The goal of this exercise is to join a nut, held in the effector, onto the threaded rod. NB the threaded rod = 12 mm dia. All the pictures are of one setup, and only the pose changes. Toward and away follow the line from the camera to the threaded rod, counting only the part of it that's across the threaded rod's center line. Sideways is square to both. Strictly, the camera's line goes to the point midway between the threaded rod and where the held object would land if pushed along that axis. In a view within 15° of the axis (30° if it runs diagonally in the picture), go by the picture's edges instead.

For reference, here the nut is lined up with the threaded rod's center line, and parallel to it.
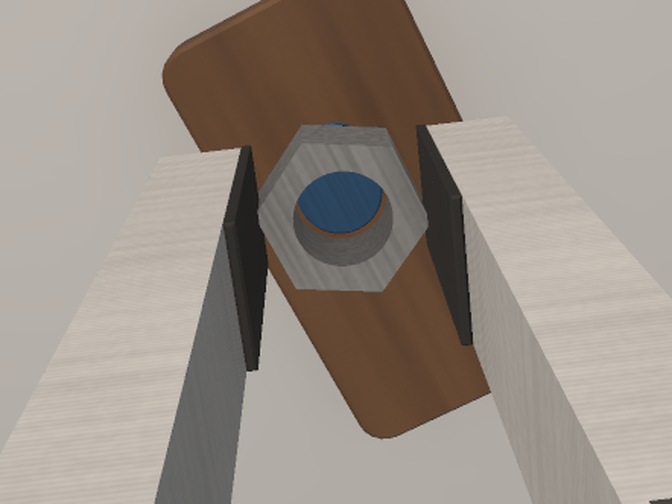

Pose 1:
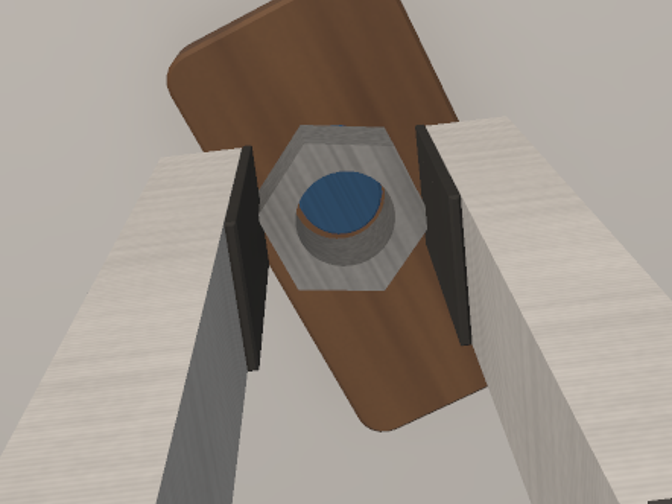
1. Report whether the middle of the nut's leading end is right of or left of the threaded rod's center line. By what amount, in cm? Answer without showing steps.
left, 0.02 cm
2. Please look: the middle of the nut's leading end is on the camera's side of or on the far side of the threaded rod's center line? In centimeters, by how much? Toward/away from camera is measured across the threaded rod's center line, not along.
camera's side, 0.14 cm
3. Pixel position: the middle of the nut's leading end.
[338, 194]
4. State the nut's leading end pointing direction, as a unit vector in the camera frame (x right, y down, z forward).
[-0.09, -0.31, 0.95]

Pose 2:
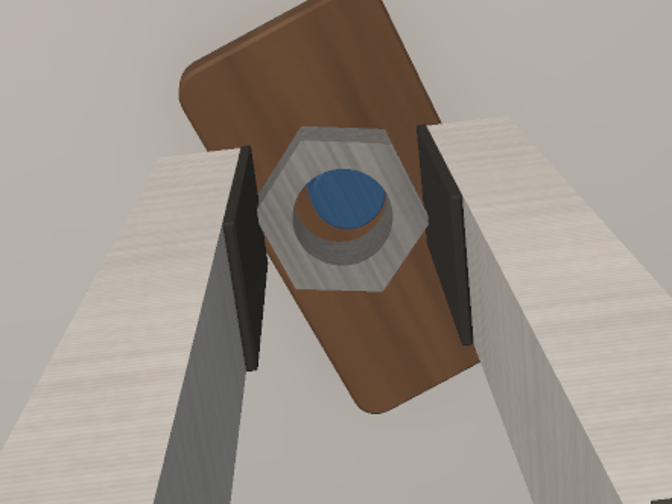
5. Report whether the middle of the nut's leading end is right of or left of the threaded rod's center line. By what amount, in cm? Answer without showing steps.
left, 0.14 cm
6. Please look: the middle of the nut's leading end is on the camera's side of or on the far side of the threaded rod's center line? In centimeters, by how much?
camera's side, 0.64 cm
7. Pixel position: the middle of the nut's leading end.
[339, 197]
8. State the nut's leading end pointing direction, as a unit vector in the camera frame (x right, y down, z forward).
[-0.04, -0.26, 0.97]
